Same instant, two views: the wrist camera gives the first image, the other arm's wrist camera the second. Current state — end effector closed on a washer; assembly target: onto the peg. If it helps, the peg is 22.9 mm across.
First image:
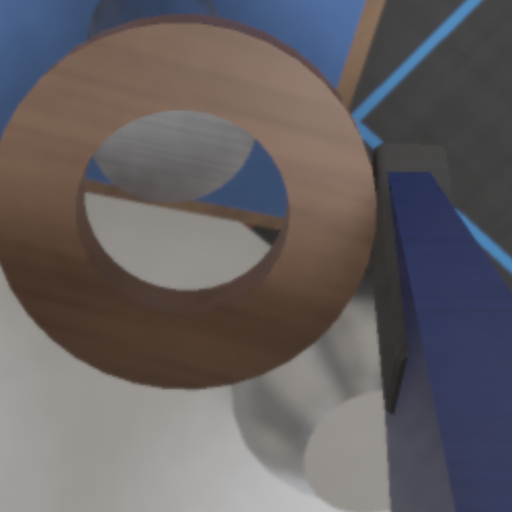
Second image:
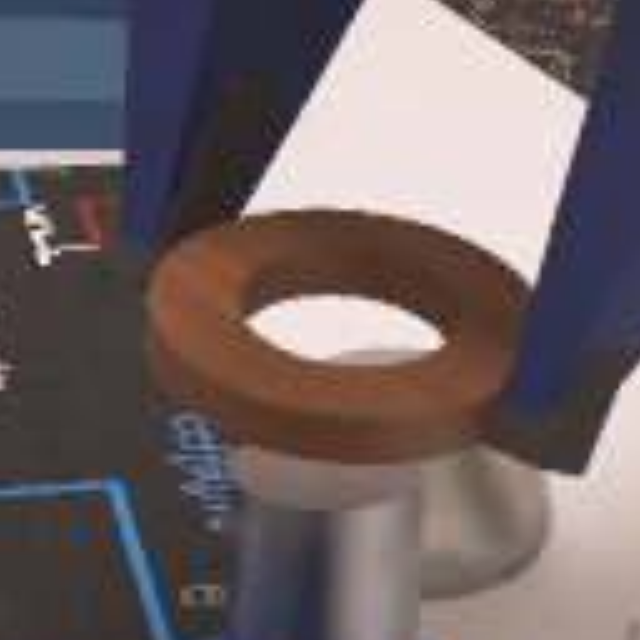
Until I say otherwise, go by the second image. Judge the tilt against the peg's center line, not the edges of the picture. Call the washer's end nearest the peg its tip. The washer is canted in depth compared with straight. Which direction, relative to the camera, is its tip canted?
Away from the camera
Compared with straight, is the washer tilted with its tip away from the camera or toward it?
It's tilted with its tip away from the camera.
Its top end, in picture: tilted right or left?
right
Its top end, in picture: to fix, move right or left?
left
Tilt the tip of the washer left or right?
Right
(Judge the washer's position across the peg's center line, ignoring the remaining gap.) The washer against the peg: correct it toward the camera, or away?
toward the camera
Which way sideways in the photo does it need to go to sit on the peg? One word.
left
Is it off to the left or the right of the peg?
right
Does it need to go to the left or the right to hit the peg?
left
